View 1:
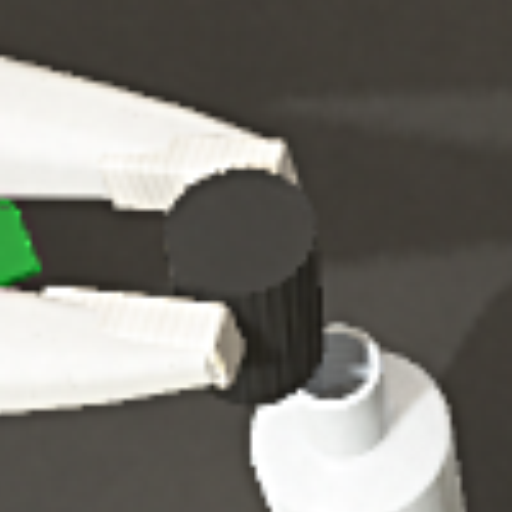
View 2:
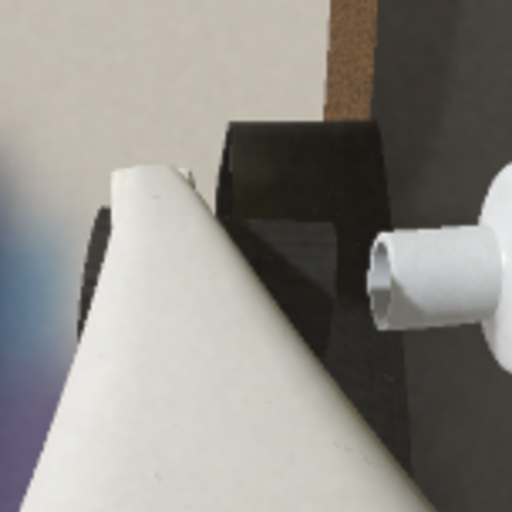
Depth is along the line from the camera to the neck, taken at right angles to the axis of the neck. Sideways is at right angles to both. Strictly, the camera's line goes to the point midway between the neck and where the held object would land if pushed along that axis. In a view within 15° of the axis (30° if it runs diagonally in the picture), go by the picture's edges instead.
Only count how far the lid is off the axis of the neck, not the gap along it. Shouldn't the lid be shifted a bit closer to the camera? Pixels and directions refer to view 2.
No
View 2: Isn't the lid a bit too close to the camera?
Yes
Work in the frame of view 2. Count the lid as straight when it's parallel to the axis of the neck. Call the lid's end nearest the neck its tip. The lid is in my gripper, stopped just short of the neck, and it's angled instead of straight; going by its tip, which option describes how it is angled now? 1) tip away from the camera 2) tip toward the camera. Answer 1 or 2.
2
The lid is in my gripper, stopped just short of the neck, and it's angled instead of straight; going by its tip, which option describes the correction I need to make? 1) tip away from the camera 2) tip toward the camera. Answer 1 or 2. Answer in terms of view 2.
1
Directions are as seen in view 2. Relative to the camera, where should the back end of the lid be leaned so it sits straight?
Toward the camera
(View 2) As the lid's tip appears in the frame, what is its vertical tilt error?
Tip tilted down
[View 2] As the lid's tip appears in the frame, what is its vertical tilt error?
Tip tilted down
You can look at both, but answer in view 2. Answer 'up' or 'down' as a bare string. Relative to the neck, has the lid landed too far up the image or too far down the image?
down
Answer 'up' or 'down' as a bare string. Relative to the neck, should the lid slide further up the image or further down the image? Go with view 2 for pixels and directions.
up
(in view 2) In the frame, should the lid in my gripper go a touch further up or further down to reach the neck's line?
up
